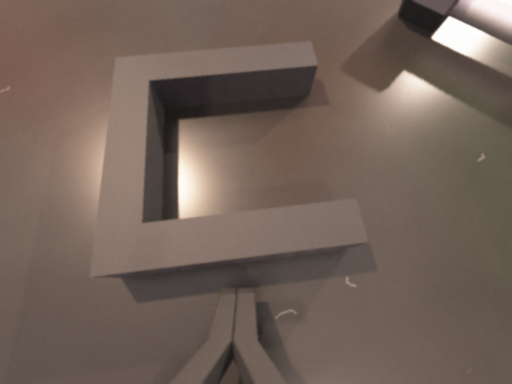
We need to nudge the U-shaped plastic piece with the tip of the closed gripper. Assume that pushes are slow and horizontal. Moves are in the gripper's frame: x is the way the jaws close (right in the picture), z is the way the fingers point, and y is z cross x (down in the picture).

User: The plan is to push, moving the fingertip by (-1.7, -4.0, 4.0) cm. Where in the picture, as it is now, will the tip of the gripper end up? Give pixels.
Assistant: (214, 204)

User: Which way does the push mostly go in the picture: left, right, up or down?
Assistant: up

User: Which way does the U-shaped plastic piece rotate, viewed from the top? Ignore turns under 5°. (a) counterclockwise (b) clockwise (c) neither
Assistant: c
